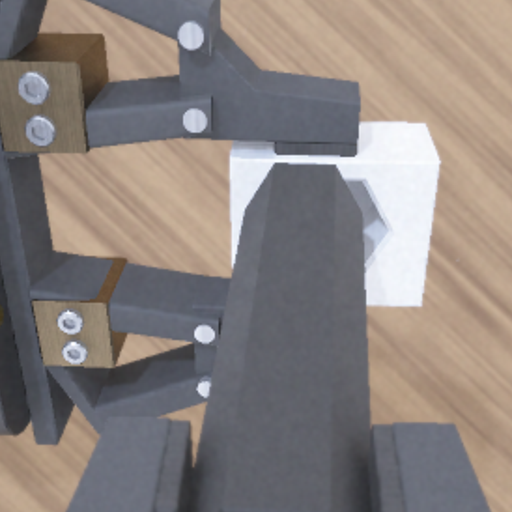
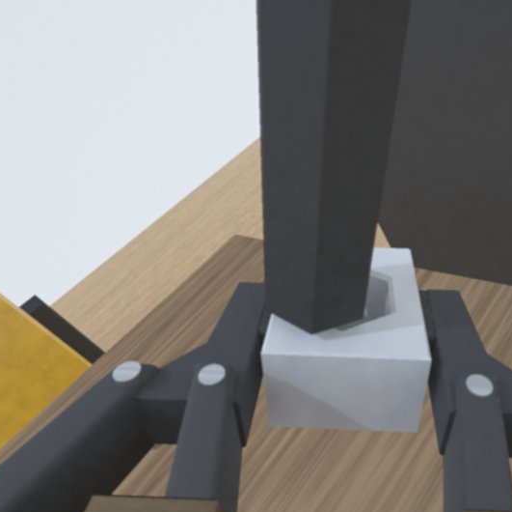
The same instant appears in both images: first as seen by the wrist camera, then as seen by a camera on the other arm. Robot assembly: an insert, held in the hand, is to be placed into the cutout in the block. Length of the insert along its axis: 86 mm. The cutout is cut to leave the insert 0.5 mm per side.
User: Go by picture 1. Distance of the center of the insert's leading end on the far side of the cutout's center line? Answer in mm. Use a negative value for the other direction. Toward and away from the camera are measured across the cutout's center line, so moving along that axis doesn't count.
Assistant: -6.1
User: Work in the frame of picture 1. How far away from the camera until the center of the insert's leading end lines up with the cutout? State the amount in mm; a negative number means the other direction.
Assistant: +6.1
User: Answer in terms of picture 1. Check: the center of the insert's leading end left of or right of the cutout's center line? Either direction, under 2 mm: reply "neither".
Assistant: Left
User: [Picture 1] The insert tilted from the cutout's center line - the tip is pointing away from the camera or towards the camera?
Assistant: Towards
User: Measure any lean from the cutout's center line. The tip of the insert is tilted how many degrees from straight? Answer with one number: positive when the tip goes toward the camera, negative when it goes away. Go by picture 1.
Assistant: +3°
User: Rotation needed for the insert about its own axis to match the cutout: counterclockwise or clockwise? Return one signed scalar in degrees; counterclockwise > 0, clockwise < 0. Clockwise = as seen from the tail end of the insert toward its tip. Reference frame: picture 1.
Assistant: 0
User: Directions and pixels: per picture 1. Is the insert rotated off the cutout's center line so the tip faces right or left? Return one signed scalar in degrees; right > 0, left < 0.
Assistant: +3
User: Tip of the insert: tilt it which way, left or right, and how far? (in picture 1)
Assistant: 3° to the left
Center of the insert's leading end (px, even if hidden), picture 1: (303, 210)
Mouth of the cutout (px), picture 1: (329, 232)
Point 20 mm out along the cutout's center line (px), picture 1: (333, 280)
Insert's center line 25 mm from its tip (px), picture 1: (298, 279)
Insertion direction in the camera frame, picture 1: [0.03, -0.57, 0.82]
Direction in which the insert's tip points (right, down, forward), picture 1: [0.07, -0.62, 0.78]
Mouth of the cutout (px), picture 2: (343, 291)
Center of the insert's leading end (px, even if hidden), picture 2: (316, 297)
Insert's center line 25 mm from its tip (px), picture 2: (323, 192)
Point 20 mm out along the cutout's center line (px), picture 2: (345, 212)
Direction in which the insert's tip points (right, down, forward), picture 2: [-0.09, 0.81, 0.58]
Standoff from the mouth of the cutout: 2.2 mm
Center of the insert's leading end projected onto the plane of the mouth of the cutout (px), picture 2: (316, 305)
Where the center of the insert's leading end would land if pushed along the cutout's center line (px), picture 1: (303, 205)
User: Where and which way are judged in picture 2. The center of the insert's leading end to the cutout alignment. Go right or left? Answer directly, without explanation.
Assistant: Right
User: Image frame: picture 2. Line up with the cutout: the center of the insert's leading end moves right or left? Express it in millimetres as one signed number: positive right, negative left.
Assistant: +5.9
